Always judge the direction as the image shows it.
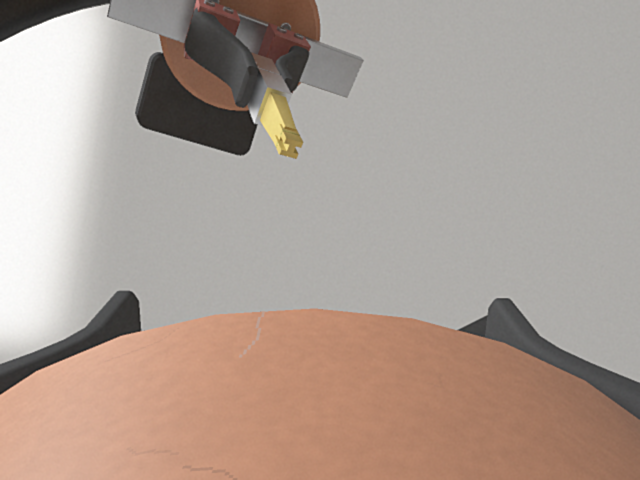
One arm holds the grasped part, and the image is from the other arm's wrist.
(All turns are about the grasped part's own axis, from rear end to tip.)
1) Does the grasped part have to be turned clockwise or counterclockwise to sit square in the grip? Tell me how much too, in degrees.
0°
